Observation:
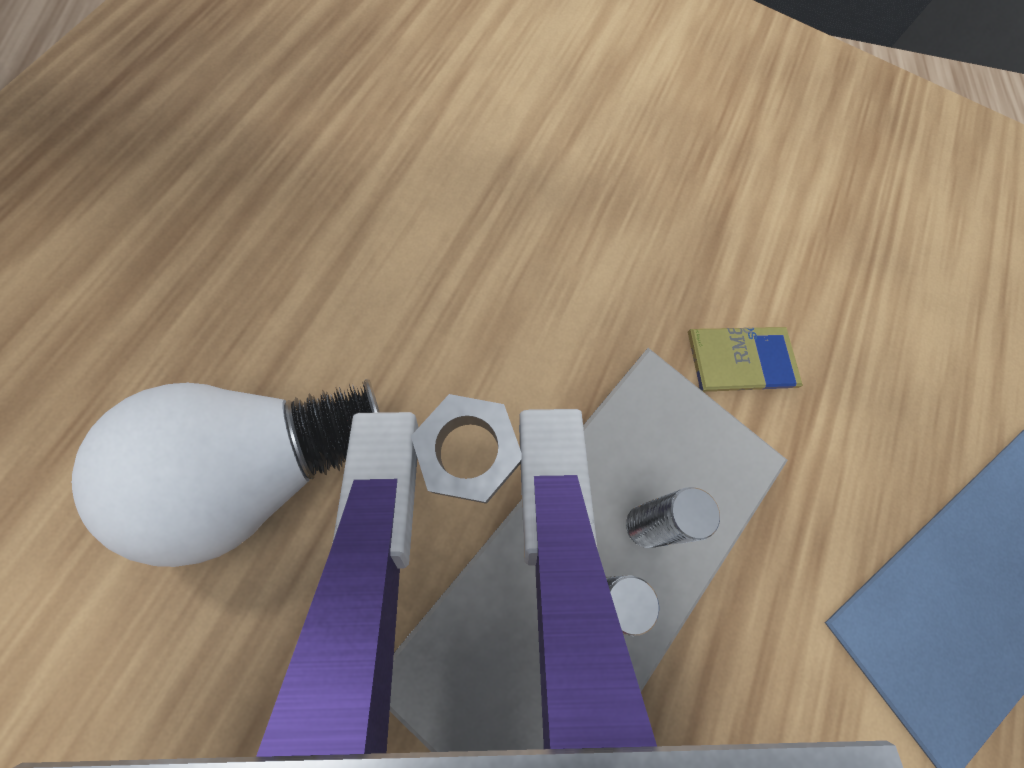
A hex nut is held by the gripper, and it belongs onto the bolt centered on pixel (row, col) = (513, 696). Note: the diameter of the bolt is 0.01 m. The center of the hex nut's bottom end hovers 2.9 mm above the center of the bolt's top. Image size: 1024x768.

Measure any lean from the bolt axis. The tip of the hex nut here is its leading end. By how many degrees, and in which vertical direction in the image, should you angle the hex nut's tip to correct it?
5.7° down

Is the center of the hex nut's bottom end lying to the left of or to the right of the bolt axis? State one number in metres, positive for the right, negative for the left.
-0.0425

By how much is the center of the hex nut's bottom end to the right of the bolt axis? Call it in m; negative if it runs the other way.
-0.0425

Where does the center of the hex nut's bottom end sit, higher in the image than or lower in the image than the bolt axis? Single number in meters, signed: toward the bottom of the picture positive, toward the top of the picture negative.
-0.0093

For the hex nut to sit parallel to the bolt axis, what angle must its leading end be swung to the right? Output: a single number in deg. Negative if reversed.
-7.4

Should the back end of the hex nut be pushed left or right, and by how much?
Right, 7.4°

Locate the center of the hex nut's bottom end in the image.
(469, 453)

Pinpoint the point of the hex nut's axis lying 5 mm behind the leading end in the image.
(468, 449)

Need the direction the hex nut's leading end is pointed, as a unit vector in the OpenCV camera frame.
[-0.01, 0.24, 0.97]

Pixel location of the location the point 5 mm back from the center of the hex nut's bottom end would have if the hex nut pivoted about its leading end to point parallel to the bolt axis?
(471, 446)

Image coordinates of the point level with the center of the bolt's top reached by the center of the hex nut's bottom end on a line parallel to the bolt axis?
(468, 456)

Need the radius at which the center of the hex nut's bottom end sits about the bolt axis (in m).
0.0436 m
